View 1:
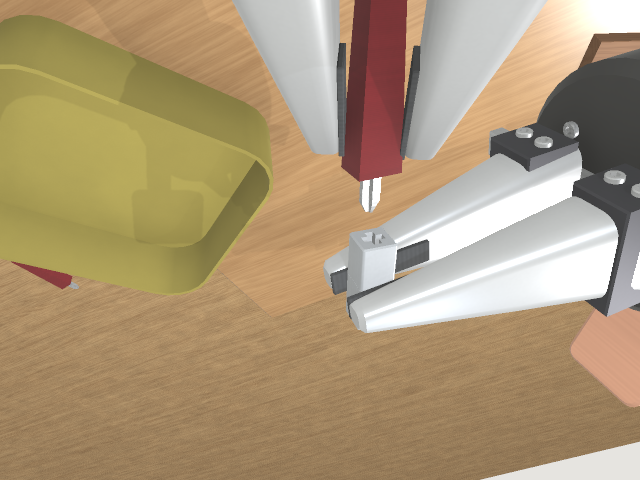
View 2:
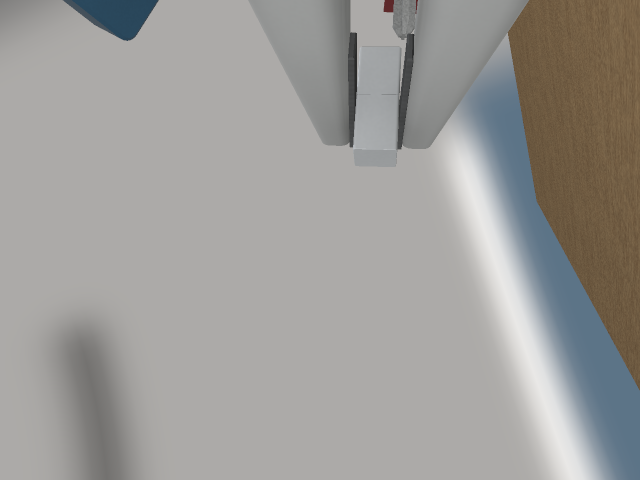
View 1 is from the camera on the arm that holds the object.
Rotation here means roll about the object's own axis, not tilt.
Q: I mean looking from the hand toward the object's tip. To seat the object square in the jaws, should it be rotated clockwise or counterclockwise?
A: clockwise
